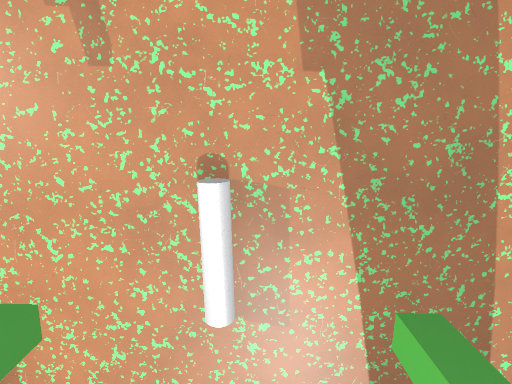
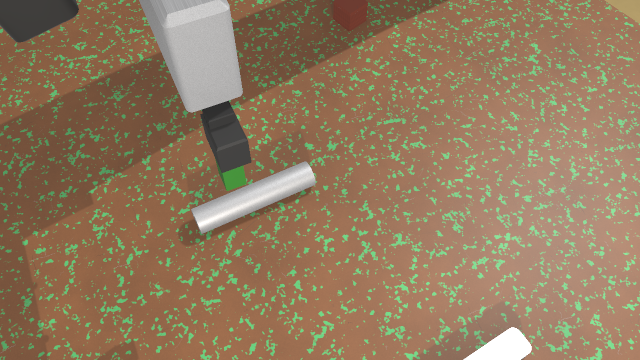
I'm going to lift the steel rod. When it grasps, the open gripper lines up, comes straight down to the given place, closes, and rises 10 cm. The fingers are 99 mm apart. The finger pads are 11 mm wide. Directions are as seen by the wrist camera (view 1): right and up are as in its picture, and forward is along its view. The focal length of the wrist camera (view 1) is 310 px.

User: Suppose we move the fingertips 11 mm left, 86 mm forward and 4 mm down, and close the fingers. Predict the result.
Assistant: The fingers miss it, and close on air.
